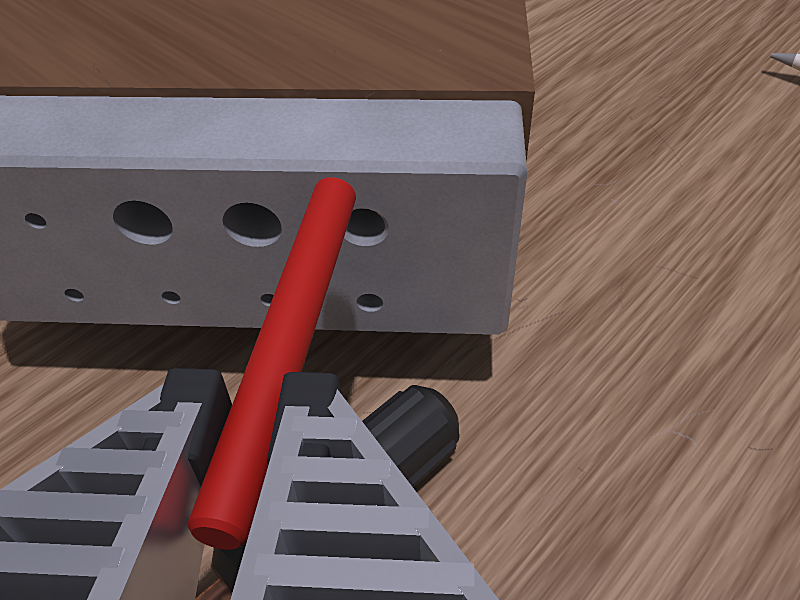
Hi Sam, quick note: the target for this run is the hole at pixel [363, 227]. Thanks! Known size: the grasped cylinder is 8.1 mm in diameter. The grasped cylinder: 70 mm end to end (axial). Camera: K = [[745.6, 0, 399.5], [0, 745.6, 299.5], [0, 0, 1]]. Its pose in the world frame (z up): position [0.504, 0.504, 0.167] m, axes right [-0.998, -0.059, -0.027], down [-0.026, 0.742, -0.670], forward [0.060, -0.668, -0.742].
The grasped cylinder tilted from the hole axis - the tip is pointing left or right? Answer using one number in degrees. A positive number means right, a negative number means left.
6
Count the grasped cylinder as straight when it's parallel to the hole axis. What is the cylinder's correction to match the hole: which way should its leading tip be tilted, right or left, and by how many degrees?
Left, 6 degrees
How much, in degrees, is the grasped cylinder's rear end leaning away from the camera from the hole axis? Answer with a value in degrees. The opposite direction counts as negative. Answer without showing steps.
1
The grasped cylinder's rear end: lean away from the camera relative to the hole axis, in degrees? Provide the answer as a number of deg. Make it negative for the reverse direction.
1
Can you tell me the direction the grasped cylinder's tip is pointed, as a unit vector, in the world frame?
[-0.11, -0.99, 0.00]
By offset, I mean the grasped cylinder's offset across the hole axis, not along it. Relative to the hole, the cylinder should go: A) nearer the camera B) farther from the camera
B
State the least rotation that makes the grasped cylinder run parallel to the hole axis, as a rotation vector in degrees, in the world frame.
[0, 0, 6]
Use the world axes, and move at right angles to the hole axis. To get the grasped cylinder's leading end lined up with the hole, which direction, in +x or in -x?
-x
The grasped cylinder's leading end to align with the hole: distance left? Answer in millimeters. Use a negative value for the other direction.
-6.5
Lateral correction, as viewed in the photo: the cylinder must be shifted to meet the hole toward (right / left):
Right
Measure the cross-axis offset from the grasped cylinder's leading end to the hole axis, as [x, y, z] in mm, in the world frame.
[-3.5, 0.0, -16.0]
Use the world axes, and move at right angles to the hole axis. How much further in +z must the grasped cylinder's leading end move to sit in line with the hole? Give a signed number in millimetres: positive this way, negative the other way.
-16.0
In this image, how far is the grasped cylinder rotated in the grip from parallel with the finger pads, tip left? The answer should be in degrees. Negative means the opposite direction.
-6
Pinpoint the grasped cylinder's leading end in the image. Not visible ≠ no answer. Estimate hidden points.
x=336, y=191
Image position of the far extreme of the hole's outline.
x=360, y=242
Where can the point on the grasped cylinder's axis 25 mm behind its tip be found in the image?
x=303, y=286
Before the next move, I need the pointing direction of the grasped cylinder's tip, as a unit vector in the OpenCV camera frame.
[0.17, -0.74, 0.66]
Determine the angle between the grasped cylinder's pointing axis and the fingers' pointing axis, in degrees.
6
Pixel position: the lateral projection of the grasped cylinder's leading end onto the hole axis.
x=360, y=252
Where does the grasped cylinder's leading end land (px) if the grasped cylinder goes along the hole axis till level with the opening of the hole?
x=340, y=166
